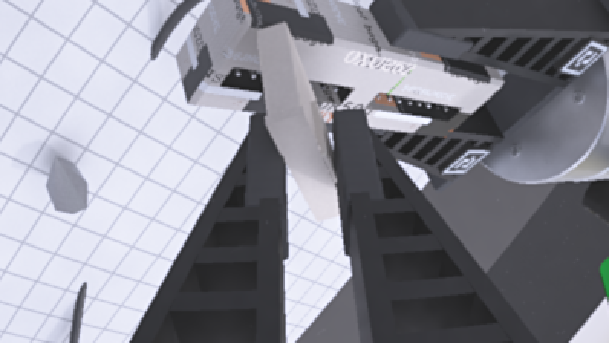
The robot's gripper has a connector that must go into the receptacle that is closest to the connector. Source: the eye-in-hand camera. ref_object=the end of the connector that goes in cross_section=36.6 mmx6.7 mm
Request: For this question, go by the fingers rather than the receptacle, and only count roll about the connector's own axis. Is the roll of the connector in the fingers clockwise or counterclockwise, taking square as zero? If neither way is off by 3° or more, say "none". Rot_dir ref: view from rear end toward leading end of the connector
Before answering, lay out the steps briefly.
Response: Across its leading end, its midline runs from (279, 85) to (307, 77)
Square in the fingers, that would run from (279, 83) to (308, 79)
So it's rolled about 14° counterclockwise
So: counterclockwise
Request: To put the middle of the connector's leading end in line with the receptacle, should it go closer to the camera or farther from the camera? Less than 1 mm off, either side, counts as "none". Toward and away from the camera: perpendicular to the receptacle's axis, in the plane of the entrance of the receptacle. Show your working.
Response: Leading end at (293, 81), receptacle at (291, 87)
Gap along the axis ≈ 3.1 mm
Pushed straight in, it lands at (289, 71)
Its miss has a component of 15.7 px closer to the camera
Scale that way ≈ 2.46 px/mm
Offset = 15.7 / 2.46 = 6.4 mm
So: farther
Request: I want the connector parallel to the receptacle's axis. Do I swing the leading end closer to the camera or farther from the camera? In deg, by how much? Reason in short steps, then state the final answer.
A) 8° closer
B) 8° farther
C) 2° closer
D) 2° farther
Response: If it were straight, the connector would be seen about 55° from end-on
It's seen about 47° from end-on
Its rear end leans 55 - 47 = 8° closer to the camera, so its leading end points farther from the camera
So: A
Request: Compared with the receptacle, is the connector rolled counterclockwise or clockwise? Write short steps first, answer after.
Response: Across its leading end, its midline runs from (279, 85) to (307, 77)
Matched to the receptacle, that would run from (286, 90) to (301, 72)
So it's rolled about 42° clockwise
So: clockwise
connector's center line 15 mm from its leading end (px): (303, 131)
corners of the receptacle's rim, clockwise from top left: (232, 66), (356, 88), (340, 105), (218, 86)
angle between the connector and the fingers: 17°
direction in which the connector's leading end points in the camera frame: [-0.16, -0.77, 0.62]
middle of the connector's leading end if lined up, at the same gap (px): (295, 97)
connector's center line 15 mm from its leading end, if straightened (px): (314, 134)
